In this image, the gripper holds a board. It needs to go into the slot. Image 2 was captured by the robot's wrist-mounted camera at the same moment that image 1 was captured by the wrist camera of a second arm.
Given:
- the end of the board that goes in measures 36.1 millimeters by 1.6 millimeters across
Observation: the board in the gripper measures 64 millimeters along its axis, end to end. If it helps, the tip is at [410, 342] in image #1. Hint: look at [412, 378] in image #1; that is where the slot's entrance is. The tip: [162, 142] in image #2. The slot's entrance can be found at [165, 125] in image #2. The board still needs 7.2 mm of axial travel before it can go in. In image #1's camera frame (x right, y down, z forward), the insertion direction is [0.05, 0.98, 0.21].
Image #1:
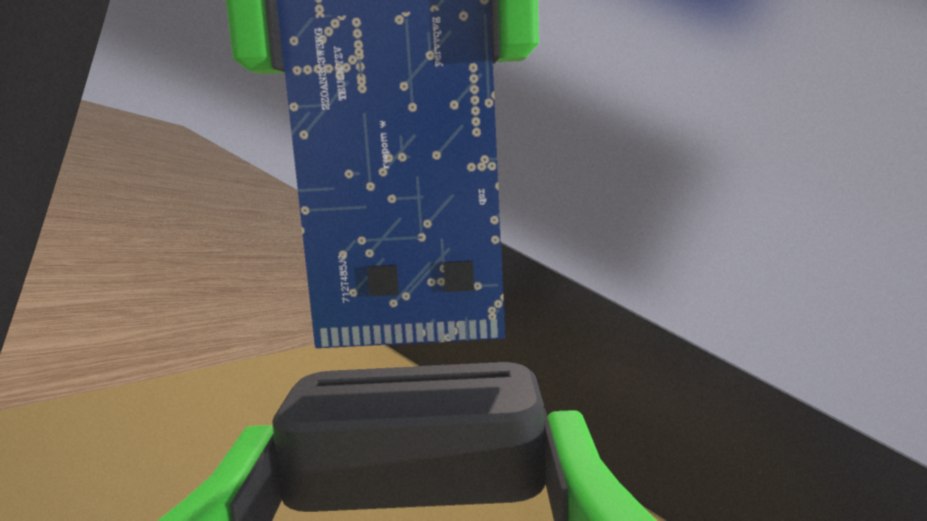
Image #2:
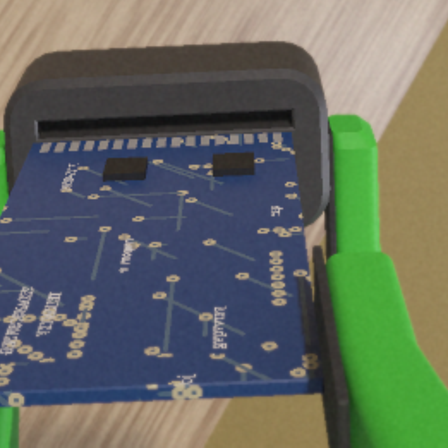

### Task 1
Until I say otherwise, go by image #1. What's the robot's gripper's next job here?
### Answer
It's lined up and straight, so guide it straight in.
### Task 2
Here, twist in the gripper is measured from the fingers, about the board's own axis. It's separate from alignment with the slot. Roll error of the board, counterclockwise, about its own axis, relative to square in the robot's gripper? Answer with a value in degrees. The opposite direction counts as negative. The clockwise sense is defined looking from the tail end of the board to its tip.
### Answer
0
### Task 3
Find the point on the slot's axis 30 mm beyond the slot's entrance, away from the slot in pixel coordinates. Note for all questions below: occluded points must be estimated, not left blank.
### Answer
[401, 224]
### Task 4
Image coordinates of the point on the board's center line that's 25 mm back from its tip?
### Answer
[400, 212]
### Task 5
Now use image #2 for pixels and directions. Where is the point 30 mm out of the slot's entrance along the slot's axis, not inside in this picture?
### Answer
[152, 208]
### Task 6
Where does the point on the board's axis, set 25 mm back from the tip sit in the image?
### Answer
[150, 215]
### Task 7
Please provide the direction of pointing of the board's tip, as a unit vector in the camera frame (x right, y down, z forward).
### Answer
[0.00, -0.20, 0.98]
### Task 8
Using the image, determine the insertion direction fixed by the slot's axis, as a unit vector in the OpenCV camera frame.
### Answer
[-0.01, -0.20, 0.98]
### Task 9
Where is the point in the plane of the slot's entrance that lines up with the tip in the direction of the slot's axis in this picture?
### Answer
[165, 125]
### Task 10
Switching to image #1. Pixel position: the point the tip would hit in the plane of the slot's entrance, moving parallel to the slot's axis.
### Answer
[412, 378]
